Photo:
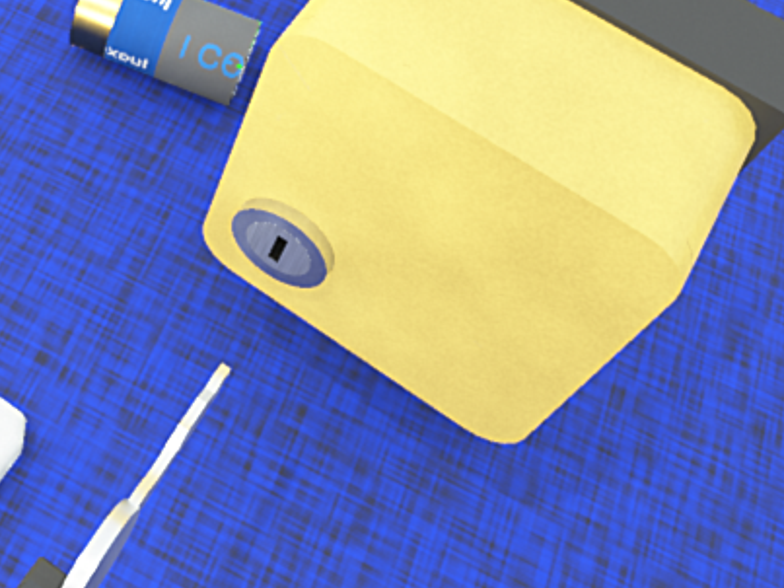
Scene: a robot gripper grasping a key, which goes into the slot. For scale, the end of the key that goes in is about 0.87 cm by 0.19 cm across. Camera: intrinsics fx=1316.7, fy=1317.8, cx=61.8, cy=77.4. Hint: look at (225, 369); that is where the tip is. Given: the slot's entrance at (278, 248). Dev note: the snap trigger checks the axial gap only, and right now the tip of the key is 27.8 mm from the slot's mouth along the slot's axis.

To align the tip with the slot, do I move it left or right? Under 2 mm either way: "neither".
left

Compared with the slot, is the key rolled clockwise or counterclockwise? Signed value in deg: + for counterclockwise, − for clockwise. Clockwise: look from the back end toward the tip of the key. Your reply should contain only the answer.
3
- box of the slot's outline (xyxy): [267, 234, 288, 262]
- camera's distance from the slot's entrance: 27.1 cm
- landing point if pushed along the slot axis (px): (297, 267)
